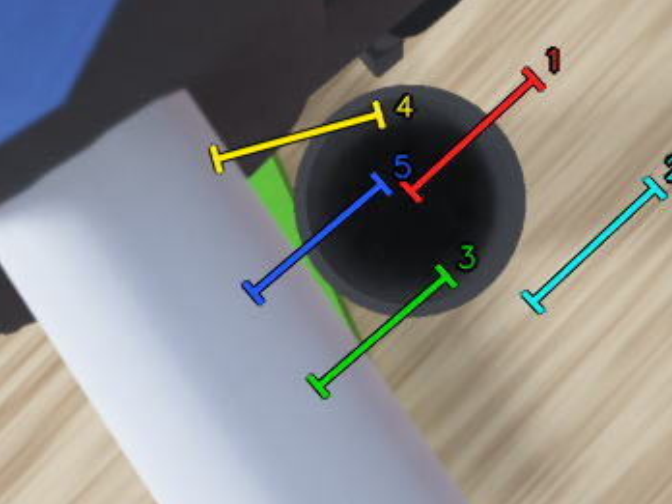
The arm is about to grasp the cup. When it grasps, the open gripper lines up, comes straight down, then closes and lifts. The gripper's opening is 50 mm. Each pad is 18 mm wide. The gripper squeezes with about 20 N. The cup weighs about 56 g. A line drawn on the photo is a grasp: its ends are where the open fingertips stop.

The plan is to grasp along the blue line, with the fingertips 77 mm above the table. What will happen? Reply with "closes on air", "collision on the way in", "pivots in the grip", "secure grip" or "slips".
secure grip
